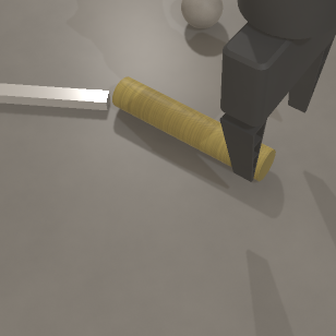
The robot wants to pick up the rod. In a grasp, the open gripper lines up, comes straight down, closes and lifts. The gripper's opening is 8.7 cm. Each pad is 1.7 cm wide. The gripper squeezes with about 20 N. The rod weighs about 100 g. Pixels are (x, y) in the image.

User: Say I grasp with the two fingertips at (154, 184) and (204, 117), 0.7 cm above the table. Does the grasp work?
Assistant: Yes
